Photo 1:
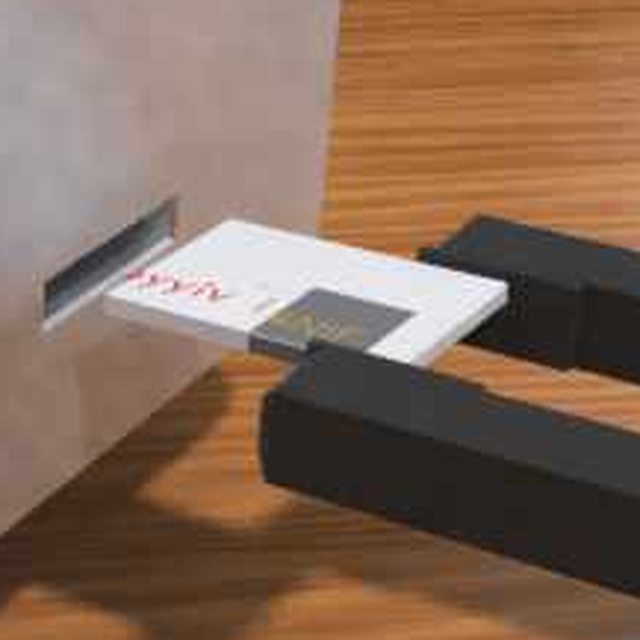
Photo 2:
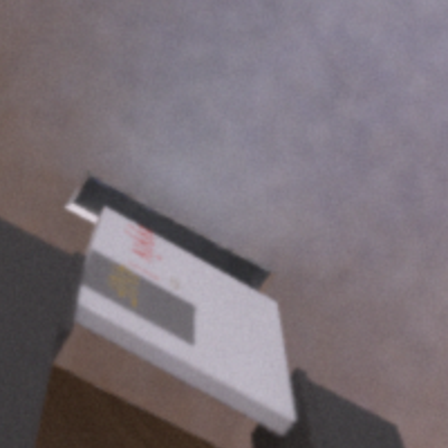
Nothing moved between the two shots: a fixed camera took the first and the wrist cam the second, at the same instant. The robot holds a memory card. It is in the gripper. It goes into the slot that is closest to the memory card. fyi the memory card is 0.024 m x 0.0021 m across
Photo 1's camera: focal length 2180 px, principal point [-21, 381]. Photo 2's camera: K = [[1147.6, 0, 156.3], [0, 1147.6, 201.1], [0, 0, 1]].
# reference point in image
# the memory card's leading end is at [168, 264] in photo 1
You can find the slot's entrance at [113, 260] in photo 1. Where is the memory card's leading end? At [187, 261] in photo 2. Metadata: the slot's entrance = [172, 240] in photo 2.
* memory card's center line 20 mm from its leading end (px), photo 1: [341, 307]
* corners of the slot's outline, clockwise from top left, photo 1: [47, 285], [174, 201], [172, 238], [46, 325]
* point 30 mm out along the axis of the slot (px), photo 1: [381, 332]
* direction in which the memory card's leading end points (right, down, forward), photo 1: [-0.80, -0.24, 0.55]
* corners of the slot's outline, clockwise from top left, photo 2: [89, 176], [271, 274], [253, 301], [72, 205]
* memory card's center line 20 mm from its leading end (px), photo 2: [183, 322]
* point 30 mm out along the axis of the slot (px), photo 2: [173, 349]
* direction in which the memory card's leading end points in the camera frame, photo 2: [0.05, -0.27, 0.96]
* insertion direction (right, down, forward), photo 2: [0.01, -0.33, 0.94]
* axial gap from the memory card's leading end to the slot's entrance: 5 mm
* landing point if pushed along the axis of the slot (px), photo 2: [186, 245]
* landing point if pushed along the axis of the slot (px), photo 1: [122, 252]

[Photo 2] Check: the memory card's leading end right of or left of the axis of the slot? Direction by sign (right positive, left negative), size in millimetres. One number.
2

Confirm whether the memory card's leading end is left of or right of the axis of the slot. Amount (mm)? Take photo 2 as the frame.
2 mm right

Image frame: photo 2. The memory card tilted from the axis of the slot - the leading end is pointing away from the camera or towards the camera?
away

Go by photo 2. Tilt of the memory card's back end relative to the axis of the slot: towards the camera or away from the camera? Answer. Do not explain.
towards

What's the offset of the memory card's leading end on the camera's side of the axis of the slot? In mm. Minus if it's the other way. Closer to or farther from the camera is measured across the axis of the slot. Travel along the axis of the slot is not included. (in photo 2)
-1

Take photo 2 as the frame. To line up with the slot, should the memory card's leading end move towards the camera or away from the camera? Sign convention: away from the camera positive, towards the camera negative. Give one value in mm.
-1

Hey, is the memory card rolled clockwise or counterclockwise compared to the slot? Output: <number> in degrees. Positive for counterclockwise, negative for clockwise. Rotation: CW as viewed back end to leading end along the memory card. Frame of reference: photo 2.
0
